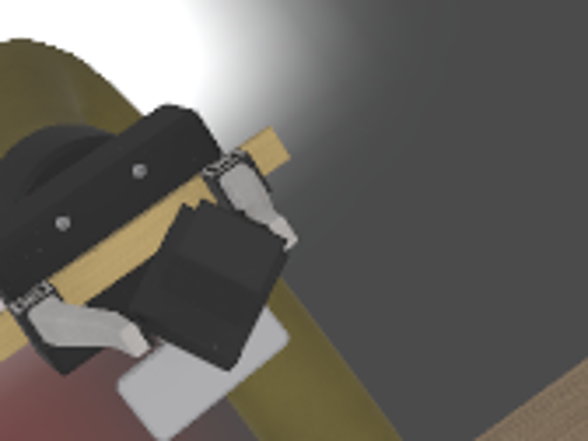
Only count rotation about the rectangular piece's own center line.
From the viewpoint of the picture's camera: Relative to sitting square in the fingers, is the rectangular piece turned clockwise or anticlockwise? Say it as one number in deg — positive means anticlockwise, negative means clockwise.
28

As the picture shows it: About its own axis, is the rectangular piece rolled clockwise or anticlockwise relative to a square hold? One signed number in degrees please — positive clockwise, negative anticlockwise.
-28

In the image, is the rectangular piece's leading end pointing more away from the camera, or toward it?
Toward

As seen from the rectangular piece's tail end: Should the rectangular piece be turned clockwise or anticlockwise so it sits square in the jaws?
Anticlockwise
